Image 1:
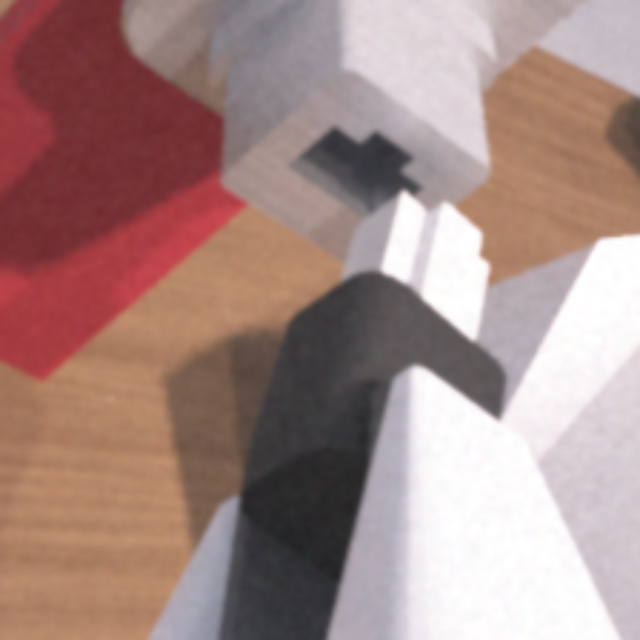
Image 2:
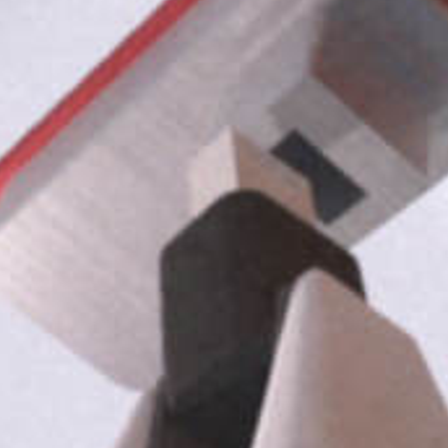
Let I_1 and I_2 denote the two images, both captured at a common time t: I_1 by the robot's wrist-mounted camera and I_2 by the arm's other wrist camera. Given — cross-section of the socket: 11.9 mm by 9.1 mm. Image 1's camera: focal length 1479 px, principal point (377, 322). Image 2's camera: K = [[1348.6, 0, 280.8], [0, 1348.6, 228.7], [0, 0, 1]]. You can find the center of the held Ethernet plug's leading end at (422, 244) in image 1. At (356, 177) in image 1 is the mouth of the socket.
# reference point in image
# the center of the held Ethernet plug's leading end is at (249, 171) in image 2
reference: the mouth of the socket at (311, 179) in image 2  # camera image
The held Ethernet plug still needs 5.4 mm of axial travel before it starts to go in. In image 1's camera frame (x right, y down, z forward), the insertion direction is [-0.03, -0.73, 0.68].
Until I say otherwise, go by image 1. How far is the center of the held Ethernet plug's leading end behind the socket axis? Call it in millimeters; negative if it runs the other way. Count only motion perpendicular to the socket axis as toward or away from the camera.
4.3
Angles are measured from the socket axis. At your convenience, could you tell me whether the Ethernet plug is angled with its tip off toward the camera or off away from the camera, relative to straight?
Away
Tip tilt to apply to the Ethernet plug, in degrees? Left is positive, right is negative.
+11.8°
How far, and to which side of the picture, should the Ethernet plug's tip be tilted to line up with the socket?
11.8° to the left
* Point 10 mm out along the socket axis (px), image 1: (358, 249)
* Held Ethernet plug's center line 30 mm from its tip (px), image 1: (367, 477)
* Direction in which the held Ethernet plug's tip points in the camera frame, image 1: [0.18, -0.68, 0.71]
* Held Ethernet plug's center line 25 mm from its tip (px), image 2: (269, 333)
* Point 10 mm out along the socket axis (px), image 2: (302, 231)
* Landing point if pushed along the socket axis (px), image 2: (255, 144)
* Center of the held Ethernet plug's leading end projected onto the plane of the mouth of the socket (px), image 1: (419, 206)
